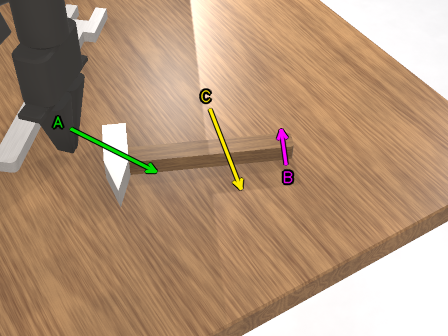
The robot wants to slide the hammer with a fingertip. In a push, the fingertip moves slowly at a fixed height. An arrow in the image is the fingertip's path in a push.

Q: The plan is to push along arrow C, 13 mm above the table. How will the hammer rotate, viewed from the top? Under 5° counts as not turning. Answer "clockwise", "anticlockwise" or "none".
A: clockwise
